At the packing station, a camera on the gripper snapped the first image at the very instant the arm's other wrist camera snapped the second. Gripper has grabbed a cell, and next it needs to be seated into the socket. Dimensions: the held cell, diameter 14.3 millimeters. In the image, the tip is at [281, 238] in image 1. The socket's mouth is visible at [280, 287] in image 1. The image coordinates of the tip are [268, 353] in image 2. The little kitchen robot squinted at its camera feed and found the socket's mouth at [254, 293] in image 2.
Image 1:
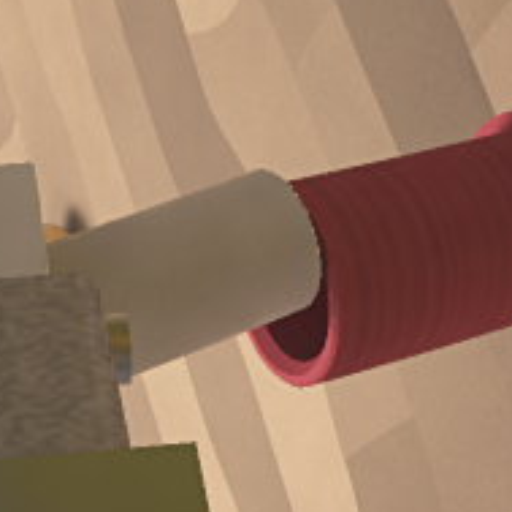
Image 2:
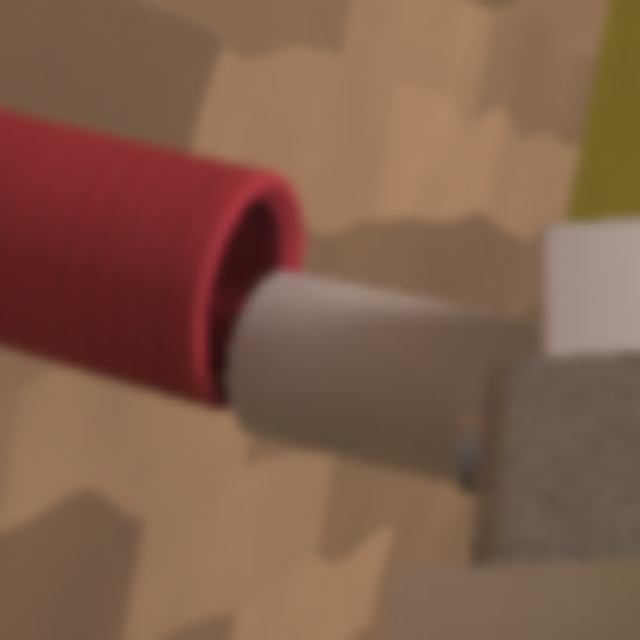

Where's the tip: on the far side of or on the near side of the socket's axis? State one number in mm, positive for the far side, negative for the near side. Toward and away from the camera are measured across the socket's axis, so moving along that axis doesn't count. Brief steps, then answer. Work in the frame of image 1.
Image 1: tip at [281, 238], socket at [280, 287]
Image 2: tip at [268, 353], socket at [254, 293]
Let g be the gap along the axis, d the offset away from image 1's camera, and s the offset downward in image 1
s ≈ -4.8 mm
In image 1 it looks -1.1 mm out along the axis: 0.88 g + 0.48 d + 0.01 s = -1.1
In image 2 it looks 4.7 mm across the axis (down is positive): -0.99 d - 0.16 s = 4.7
Solving: g = 1.0 mm, d = -4.0 mm
Answer: -4.0
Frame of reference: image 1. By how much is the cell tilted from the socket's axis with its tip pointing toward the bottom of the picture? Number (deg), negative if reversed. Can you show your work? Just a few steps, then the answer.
Tip at [281, 238]
10 mm back along its center line: [194, 271]
If it were straight, that would be at [191, 258]
The difference has a component of 13.4 px toward the bottom of the picture
At about 10.57 px/mm, that's 13.4 / 10.57 = 1.3 mm
Its rear end leans asin(1.3 / 10) = 7° that way, so its tip points toward the top of the picture
Answer: -7
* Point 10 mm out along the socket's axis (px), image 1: [192, 309]
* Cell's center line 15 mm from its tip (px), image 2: [428, 389]
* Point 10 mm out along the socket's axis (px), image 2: [365, 320]
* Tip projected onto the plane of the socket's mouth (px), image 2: [258, 351]
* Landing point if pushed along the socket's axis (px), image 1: [289, 236]
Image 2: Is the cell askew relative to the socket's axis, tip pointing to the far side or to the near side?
Far side
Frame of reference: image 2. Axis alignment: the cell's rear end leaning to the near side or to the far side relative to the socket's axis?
Near side
